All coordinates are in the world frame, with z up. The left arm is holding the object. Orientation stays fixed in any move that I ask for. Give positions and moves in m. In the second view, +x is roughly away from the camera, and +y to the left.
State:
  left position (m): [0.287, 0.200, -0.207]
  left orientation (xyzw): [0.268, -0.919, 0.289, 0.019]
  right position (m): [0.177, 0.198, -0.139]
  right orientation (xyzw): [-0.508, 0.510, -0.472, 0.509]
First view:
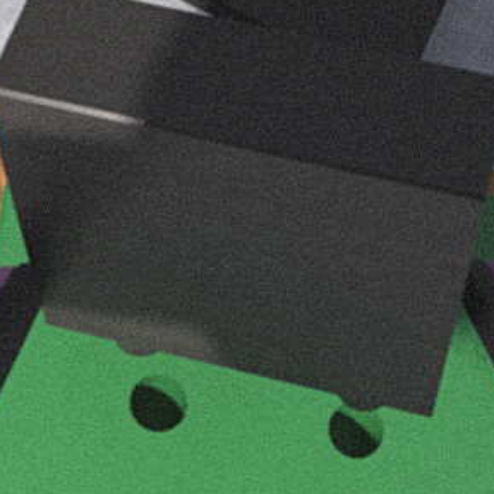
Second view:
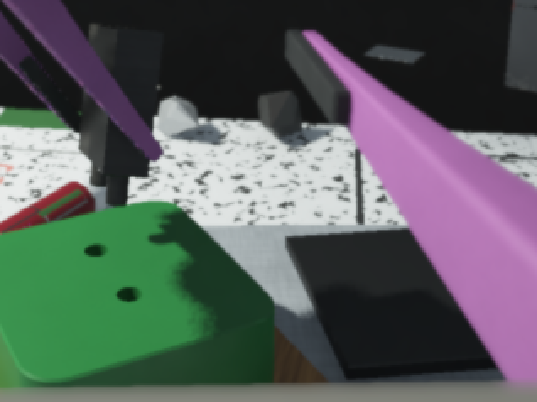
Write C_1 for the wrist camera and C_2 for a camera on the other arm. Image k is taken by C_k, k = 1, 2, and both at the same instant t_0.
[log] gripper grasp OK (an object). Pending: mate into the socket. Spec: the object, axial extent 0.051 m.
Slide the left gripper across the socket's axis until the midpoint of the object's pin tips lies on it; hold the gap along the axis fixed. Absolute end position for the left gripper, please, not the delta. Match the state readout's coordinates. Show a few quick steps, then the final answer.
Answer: Now at [0.287, 0.200, -0.207]
Move by [-0.006, -0.001, 0.000]
x: 0.287 - 0.006 = 0.281
y: 0.200 - 0.001 = 0.199
z: -0.207 + 0.000 = -0.207
Answer: [0.281, 0.199, -0.207]

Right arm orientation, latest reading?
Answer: [-0.508, 0.510, -0.472, 0.509]
